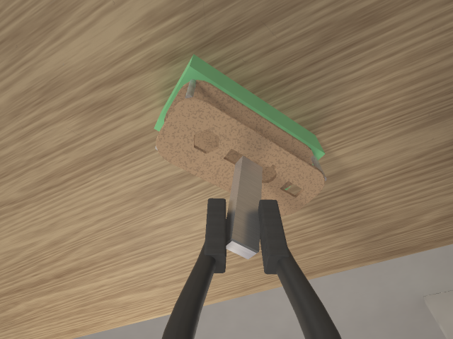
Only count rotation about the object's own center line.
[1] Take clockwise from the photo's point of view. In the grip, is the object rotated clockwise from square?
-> yes

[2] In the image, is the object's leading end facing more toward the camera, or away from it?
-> away
